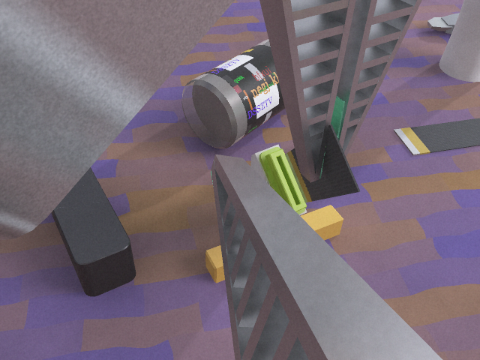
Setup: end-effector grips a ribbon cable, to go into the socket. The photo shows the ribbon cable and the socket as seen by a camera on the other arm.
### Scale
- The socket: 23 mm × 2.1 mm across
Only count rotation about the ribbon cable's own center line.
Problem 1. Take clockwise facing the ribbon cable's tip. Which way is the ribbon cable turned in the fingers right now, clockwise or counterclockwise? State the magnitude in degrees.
0 degrees
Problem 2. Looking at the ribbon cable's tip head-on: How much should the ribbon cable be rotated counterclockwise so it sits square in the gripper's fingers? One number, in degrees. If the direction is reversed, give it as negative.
0
